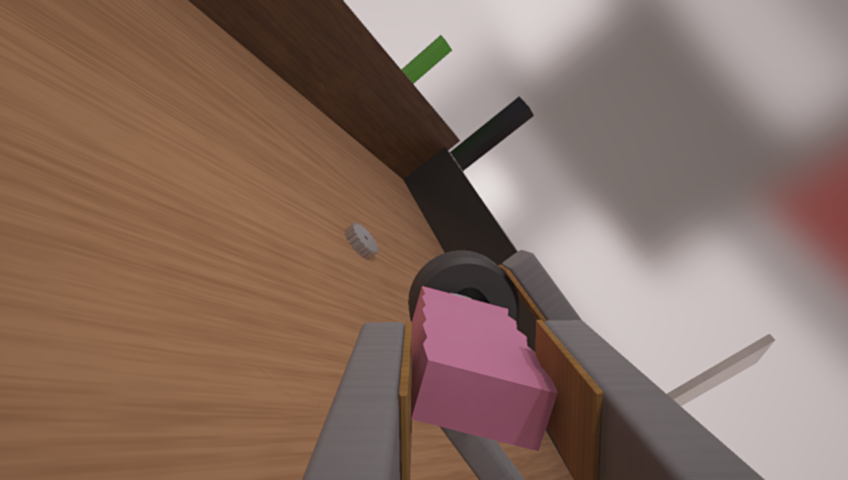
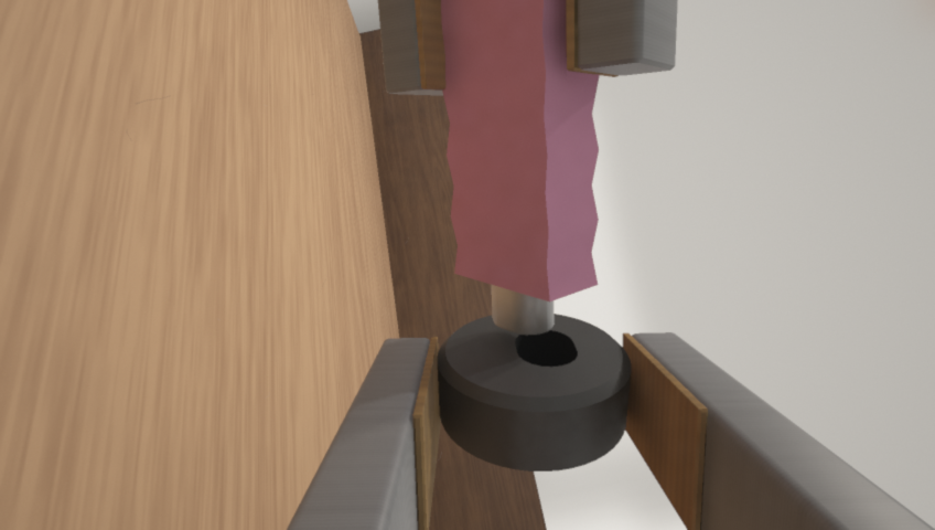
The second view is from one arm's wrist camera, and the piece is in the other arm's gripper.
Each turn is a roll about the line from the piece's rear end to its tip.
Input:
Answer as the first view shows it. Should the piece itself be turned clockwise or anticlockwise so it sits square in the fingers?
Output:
anticlockwise
